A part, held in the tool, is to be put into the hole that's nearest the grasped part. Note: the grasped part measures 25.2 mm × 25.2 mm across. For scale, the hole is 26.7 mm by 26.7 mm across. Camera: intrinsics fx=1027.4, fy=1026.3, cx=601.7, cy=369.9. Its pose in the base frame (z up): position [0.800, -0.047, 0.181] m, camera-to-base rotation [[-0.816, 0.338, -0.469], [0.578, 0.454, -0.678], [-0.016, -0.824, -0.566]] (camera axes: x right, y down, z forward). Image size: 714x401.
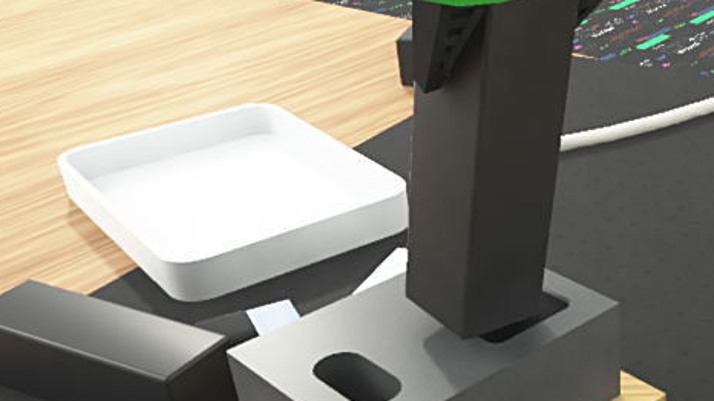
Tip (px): [472, 306]
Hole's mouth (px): [500, 304]
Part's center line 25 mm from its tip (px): [479, 217]
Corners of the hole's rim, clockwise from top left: [428, 306], [504, 269], [573, 303], [496, 344]
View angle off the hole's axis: 59°
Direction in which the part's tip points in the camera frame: [-0.14, 0.82, 0.55]
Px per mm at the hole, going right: 3.8
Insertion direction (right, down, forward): [0.02, 0.82, 0.57]
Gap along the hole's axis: 0.4 cm
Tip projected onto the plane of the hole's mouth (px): [473, 318]
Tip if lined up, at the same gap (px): [499, 292]
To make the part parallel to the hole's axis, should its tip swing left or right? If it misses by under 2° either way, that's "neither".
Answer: Right
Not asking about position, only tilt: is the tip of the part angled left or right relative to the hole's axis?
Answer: Left
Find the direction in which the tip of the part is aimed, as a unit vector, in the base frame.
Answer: [0.14, -0.08, -0.99]
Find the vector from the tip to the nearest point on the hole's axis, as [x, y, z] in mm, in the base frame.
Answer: [-9.1, -1.9, 0.0]
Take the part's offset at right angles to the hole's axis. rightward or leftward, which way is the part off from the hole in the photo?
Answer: leftward
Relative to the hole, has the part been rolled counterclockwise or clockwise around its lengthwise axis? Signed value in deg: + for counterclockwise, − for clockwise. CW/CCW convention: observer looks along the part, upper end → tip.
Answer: -2
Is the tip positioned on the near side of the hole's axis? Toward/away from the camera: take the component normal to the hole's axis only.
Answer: Yes
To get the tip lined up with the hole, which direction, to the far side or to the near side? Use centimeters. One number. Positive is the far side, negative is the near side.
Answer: 0.6
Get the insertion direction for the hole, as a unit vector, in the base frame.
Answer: [0.00, 0.00, -1.00]
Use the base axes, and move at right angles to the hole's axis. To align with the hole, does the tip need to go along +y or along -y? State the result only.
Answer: -y
